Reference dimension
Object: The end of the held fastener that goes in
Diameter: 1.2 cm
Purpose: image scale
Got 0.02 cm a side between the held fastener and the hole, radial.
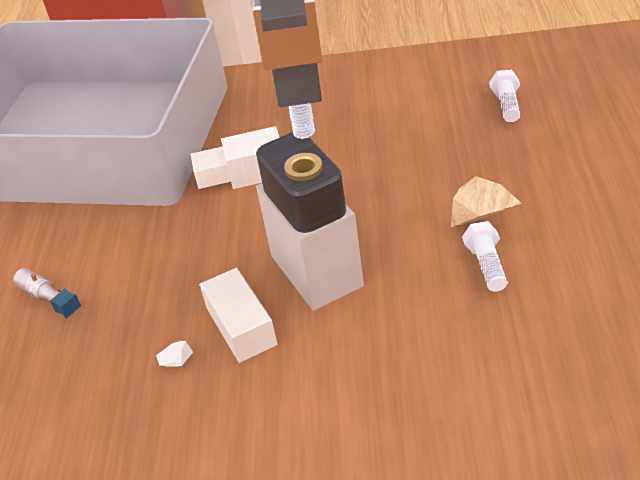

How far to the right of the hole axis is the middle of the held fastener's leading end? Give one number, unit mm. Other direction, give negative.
3.4
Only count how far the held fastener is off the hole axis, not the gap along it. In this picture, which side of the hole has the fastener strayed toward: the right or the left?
It has strayed toward the right.
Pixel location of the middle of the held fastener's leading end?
(304, 132)
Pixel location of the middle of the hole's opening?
(303, 164)
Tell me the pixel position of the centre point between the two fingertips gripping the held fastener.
(298, 85)
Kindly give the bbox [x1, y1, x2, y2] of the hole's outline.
[291, 157, 314, 171]
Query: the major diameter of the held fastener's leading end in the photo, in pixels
22
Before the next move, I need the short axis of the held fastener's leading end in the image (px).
13
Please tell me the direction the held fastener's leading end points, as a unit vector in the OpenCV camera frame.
[0.12, 0.72, 0.68]
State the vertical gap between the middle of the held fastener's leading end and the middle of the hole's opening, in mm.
20.4
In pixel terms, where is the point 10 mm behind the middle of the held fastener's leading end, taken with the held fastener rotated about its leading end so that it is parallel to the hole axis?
(301, 116)
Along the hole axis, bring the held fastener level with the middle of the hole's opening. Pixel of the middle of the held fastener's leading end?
(309, 162)
